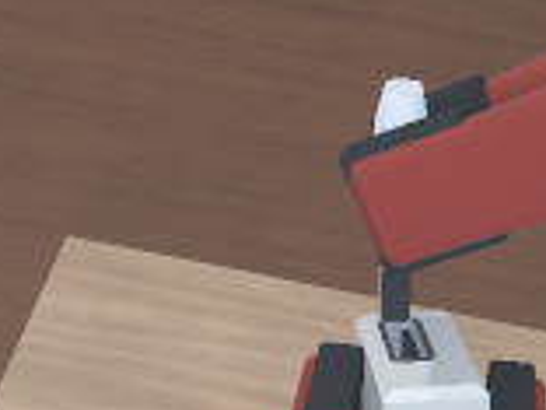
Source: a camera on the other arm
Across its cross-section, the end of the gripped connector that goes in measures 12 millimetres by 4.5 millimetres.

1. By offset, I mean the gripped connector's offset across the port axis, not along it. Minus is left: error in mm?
-2 mm
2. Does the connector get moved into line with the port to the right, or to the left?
right
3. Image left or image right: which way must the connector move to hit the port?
Image right
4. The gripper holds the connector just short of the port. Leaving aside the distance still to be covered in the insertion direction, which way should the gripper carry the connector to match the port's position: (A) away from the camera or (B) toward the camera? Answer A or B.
B
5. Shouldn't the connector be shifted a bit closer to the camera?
Yes
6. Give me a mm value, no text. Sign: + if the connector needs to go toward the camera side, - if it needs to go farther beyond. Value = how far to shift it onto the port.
4
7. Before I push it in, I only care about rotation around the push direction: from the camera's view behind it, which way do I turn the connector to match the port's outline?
Counterclockwise
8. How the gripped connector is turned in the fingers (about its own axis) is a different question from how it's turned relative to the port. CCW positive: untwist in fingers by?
-11.8°
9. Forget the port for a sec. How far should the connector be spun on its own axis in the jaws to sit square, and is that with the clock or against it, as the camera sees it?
11.8 degrees with the clock
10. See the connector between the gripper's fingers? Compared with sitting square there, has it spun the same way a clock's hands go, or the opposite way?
It has spun the opposite way to a clock's hands, by 11.8°.
